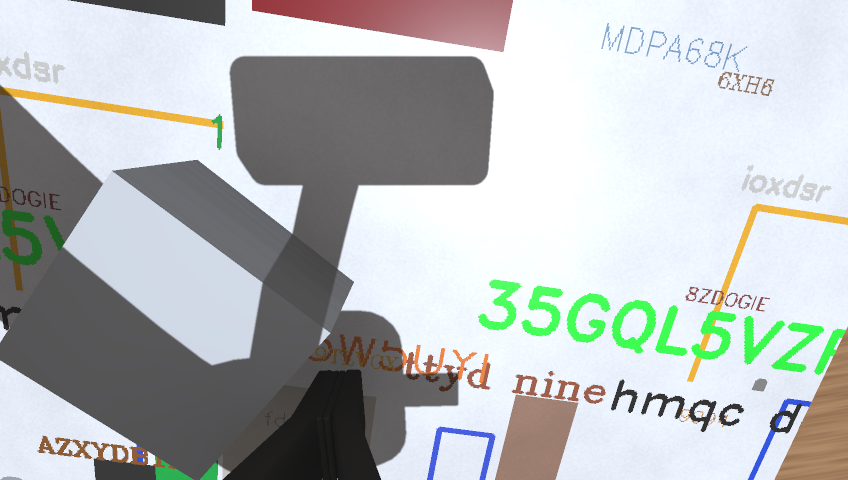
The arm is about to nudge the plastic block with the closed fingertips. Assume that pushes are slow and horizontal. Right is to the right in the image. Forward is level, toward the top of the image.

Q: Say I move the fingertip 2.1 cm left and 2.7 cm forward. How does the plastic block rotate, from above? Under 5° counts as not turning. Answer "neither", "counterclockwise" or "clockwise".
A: counterclockwise
